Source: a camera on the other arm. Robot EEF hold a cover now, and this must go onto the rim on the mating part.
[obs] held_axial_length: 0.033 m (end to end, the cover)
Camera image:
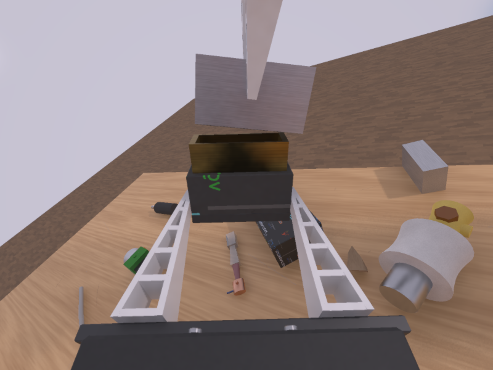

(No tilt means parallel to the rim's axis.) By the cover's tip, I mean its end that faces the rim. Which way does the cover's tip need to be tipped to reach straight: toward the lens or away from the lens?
Away from the lens, by 4°.
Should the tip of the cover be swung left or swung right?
It should be swung right.
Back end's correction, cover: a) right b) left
b
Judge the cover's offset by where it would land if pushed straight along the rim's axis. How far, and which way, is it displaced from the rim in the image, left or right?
5.6 mm right
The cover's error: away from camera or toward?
Away from the camera.
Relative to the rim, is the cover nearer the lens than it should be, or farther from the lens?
Farther
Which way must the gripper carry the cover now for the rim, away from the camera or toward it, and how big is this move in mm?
Toward the camera, 9.1 mm.
